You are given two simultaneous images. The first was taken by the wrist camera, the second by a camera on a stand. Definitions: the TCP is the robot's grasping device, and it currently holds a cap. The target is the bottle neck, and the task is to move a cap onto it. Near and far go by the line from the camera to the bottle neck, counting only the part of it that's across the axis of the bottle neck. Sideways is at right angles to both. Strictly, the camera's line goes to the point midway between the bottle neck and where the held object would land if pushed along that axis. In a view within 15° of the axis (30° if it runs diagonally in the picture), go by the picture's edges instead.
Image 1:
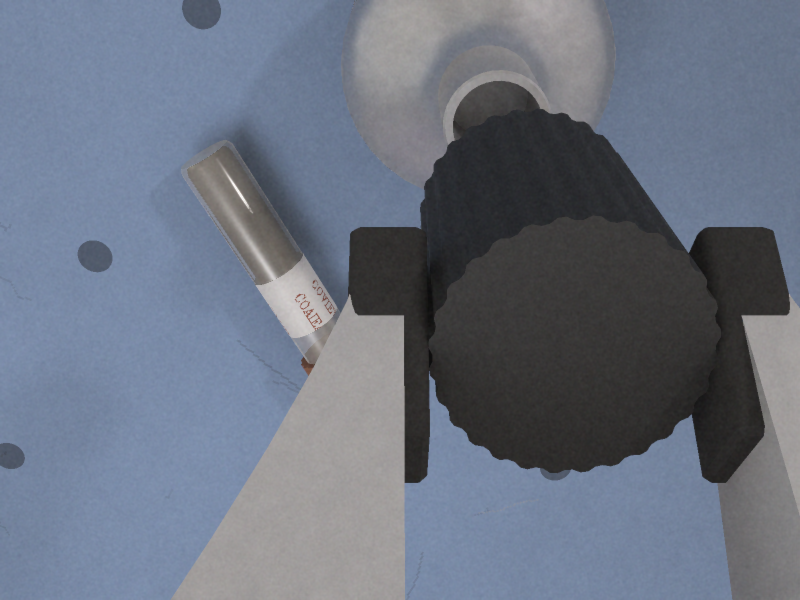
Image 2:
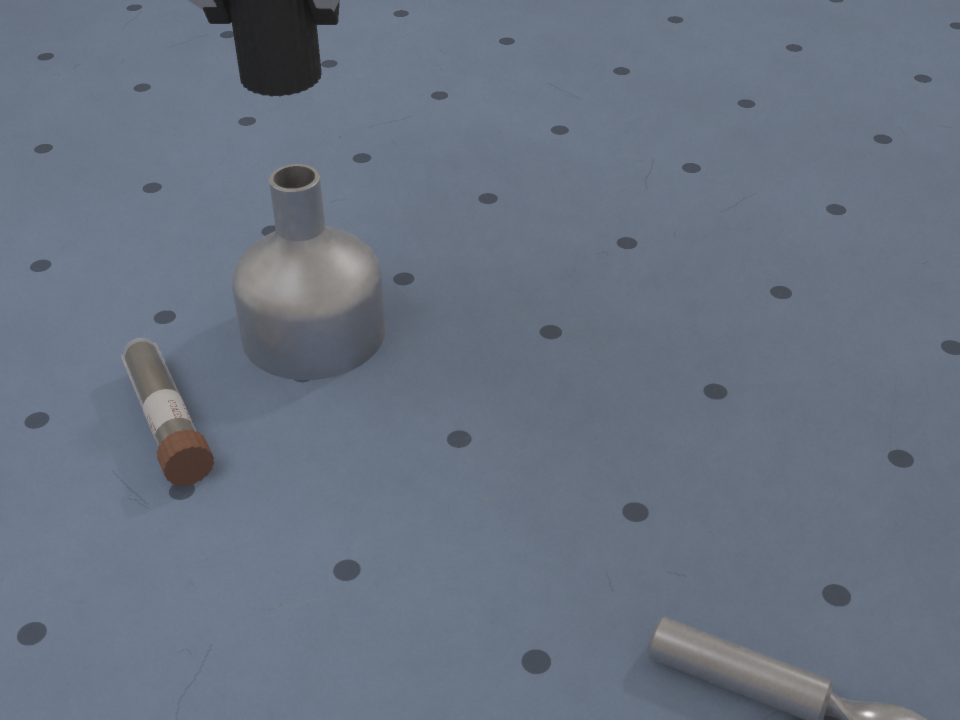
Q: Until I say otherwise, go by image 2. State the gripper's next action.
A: It's lined up and straight, so guide it straight on.
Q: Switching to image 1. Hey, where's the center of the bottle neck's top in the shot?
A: (497, 125)
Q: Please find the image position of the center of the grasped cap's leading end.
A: (526, 213)
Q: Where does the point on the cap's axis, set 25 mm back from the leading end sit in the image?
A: (567, 333)
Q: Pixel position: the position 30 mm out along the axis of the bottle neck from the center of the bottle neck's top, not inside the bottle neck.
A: (526, 208)
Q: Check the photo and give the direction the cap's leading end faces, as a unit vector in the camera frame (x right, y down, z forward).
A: [0.00, -0.43, 0.90]
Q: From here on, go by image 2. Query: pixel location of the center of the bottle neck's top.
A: (294, 177)
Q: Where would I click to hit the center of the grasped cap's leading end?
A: (281, 76)
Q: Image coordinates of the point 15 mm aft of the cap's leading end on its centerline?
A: (274, 20)
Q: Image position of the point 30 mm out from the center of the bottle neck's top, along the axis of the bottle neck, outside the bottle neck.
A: (281, 75)
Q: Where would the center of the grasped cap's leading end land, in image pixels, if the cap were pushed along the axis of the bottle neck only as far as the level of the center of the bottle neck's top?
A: (293, 178)
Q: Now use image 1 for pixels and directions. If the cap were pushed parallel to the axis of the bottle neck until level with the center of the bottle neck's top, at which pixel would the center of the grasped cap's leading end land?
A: (497, 129)
